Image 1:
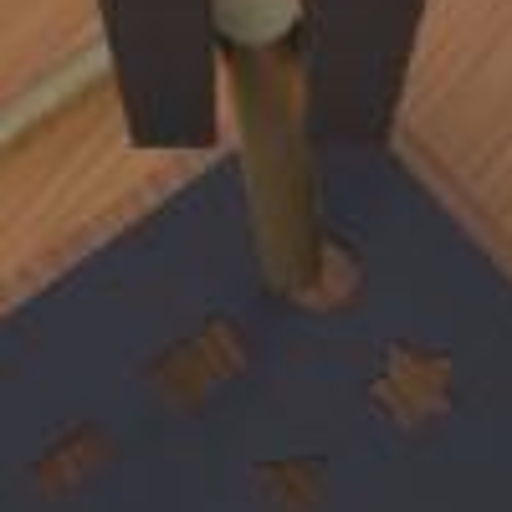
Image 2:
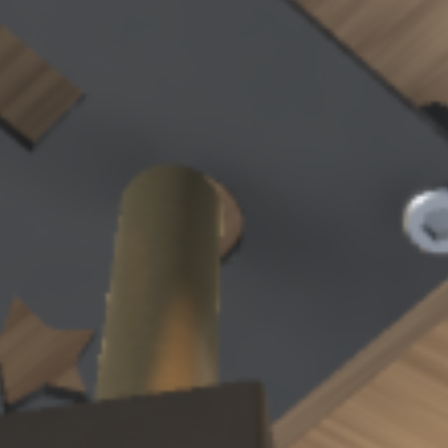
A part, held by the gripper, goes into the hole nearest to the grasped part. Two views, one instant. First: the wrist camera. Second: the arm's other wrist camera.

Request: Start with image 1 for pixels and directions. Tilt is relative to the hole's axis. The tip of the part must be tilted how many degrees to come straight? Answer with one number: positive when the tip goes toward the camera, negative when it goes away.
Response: -3°

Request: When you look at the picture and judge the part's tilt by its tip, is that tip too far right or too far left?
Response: The tip is too far right.

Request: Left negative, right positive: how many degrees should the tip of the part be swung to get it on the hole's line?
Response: -5°

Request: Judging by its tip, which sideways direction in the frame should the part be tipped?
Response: Left

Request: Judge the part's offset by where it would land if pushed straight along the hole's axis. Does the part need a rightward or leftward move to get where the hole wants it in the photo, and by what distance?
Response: Rightward, 3.7 mm
